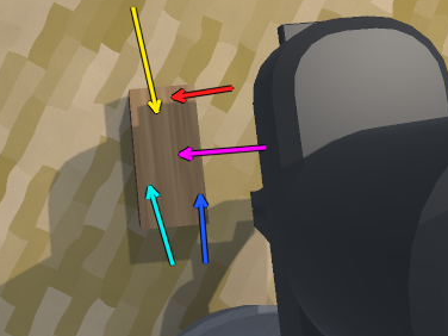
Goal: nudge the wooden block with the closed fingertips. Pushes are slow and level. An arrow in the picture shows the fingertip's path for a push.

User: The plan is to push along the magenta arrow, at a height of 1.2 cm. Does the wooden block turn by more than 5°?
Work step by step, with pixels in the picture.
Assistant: The push goes from (264, 147) to (180, 154).
In the picture, it goes mostly left.
The center of mass is at (165, 155).
The push's line passes through the center of mass.
Pushing left, through the center of mass, slides it with almost no turn.
Answer: No
